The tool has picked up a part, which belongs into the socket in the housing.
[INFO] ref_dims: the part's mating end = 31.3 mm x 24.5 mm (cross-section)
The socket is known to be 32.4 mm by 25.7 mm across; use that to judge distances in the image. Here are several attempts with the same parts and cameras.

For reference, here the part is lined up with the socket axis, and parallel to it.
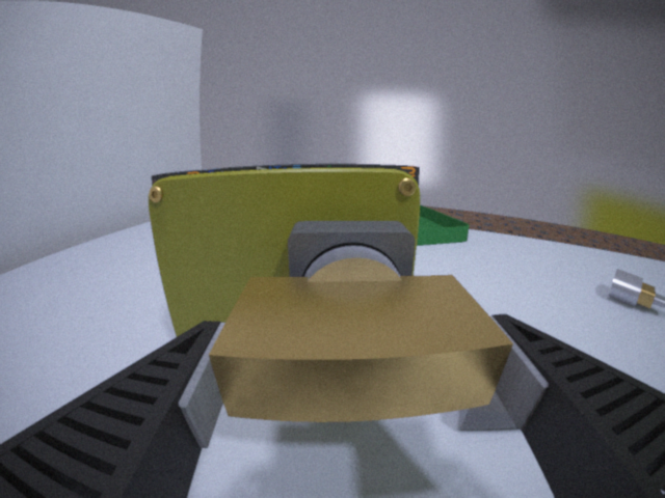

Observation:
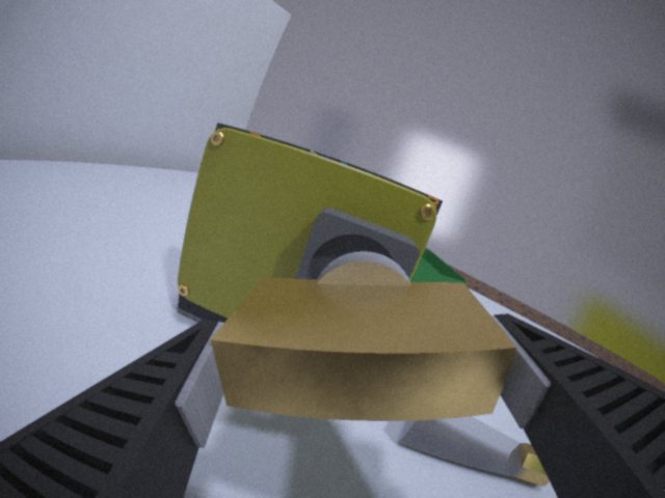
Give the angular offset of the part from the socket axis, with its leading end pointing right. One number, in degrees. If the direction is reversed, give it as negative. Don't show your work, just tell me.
0

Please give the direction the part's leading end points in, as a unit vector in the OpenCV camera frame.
[0.09, -0.26, 0.96]

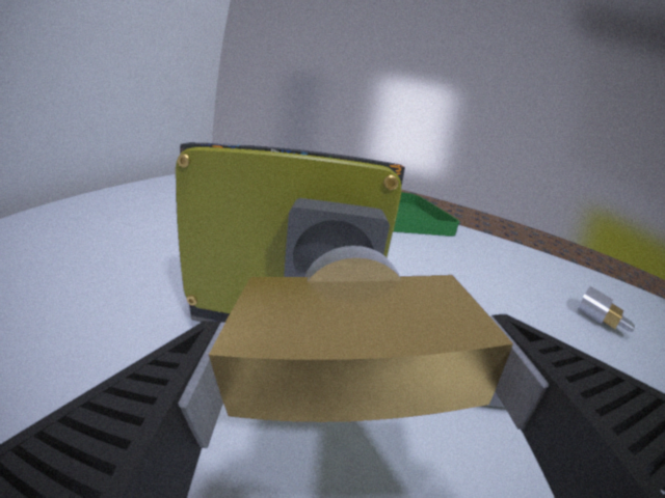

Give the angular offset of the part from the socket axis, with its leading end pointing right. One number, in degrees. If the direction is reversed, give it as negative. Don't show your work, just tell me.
-2

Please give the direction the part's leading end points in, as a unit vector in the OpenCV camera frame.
[-0.02, -0.32, 0.95]

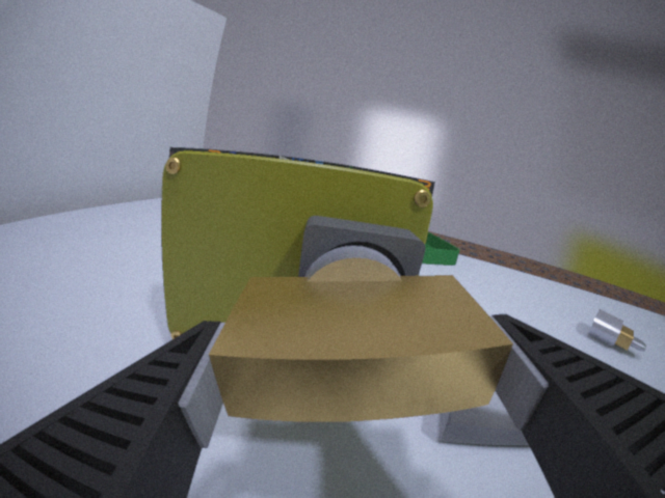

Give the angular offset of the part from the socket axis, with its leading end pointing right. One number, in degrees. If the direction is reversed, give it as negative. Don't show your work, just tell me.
+1

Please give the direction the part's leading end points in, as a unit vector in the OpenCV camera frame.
[-0.02, -0.32, 0.95]

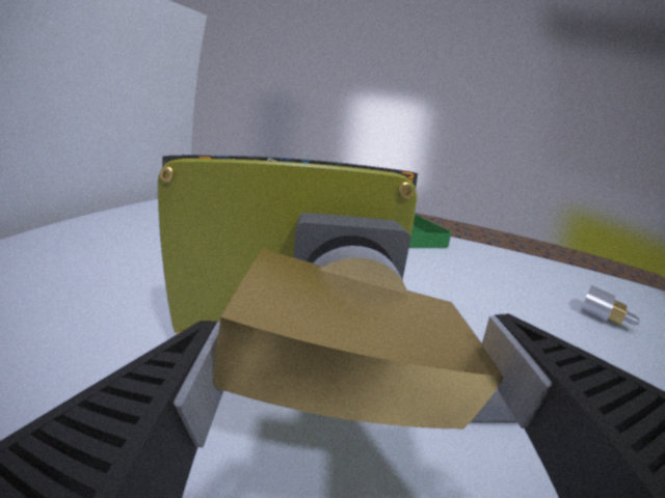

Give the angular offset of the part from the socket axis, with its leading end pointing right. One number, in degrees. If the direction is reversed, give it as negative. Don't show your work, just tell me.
+2

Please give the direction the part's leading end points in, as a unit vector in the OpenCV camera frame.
[-0.02, -0.32, 0.95]

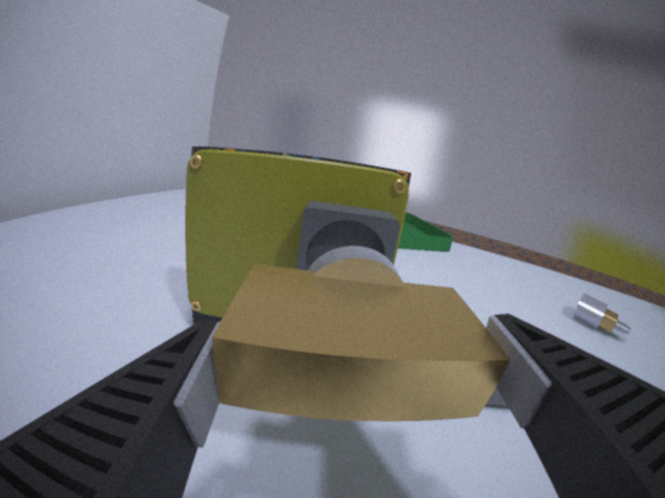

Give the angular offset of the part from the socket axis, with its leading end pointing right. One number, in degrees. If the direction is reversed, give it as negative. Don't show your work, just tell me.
0

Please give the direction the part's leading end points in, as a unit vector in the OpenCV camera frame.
[-0.02, -0.32, 0.95]

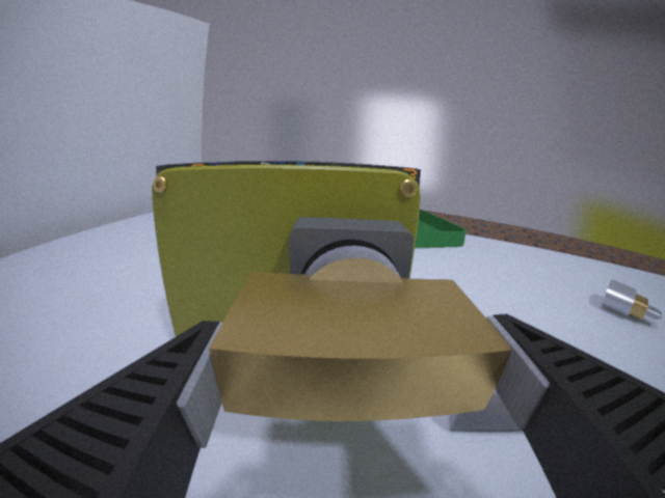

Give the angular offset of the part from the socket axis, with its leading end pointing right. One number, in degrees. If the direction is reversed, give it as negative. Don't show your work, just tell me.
0

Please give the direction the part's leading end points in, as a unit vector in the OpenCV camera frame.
[-0.02, -0.32, 0.95]

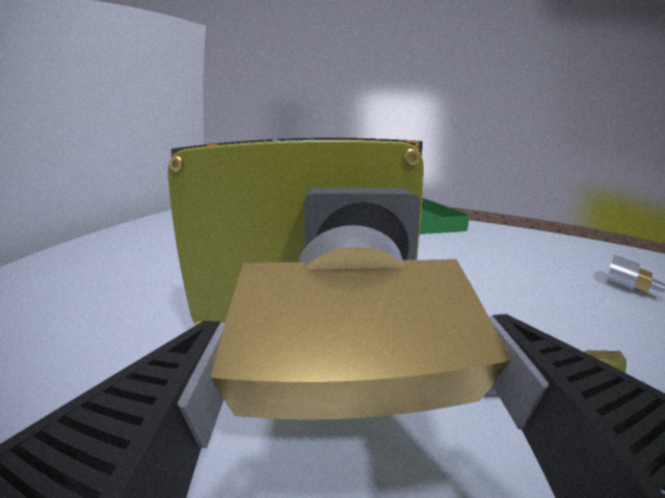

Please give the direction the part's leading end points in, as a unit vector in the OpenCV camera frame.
[-0.04, -0.57, 0.82]
